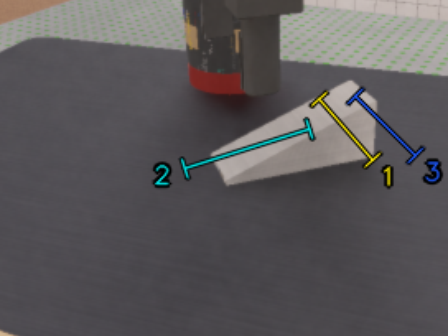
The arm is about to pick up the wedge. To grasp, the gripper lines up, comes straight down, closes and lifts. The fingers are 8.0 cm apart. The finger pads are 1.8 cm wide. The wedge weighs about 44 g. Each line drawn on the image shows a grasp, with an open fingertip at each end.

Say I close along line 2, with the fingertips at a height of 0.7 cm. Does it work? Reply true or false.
false
